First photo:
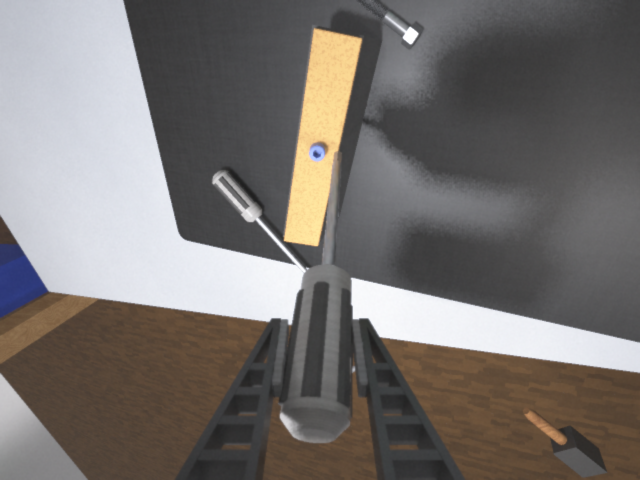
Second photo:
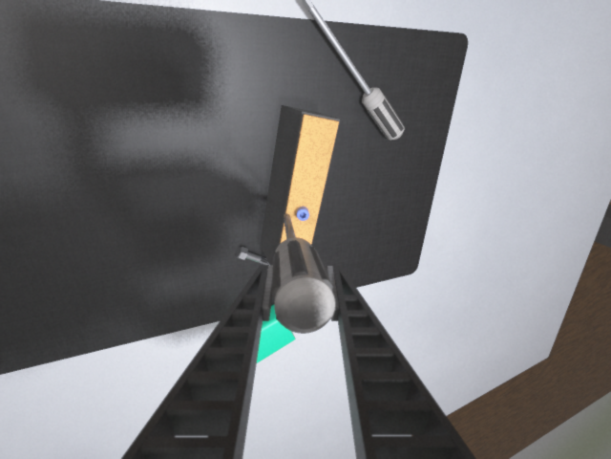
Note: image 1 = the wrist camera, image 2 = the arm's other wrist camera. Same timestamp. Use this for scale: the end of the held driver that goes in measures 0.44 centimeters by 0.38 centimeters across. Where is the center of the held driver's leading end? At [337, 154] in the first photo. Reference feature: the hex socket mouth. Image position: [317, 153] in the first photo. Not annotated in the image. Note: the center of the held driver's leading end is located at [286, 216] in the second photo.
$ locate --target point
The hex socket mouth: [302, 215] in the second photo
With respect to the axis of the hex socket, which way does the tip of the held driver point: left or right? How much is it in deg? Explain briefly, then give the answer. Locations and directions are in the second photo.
Tip at [286, 216]
50 mm back along its center line: [290, 236]
If it were straight, that would be at [283, 253]
The difference has a component of 7.1 px right
At about 2.12 px/mm, that's 7.1 / 2.12 = 3.3 mm
Its back end leans asin(3.3 / 50) = 4° that way, so its tip points left
Answer: 4 degrees left
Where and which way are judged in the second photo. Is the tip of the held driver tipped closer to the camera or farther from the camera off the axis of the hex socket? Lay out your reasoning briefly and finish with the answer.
If it were straight, the held driver would be seen about 21° from end-on
It's seen about 11° from end-on
Its back end leans 21 - 11 = 10° closer to the camera, so its tip points farther from the camera
Answer: Farther
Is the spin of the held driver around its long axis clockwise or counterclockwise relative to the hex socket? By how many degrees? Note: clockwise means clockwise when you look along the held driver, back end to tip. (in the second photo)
10 degrees counterclockwise
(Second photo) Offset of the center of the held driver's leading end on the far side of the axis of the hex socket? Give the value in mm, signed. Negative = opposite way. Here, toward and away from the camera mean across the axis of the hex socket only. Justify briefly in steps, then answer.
The second photo: tip at [286, 216], hex socket at [302, 215]
The first photo: tip at [337, 154], hex socket at [317, 153]
Let g be the gap along the axis, d the offset away from the second photo's camera, and s the offset to the right in the second photo
s ≈ -10.2 mm
In the second photo it looks 0.2 mm out along the axis: 0.35 g + 0.93 d + 0.07 s = 0.2
In the first photo it looks -0.5 mm out along the axis: 0.31 g - 0.95 d + 0.06 s = -0.5
Solving: g = 1.6 mm, d = 0.4 mm
Answer: +0.4
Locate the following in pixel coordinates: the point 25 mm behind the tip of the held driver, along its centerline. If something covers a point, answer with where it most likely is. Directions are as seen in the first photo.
[335, 182]
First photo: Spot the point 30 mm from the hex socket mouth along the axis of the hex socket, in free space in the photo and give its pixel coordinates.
[315, 177]
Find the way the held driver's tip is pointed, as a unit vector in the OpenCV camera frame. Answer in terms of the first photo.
[0.08, -0.68, 0.73]
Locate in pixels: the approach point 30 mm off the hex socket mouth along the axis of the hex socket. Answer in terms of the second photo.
[304, 234]
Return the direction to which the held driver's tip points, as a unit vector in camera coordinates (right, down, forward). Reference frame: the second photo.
[-0.10, -0.23, 0.97]
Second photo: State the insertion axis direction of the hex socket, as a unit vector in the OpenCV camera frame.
[-0.03, -0.40, 0.92]
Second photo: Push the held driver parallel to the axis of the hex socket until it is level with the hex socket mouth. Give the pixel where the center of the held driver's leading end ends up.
[286, 215]
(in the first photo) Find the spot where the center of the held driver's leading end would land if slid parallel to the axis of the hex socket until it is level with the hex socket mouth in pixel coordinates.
[337, 153]
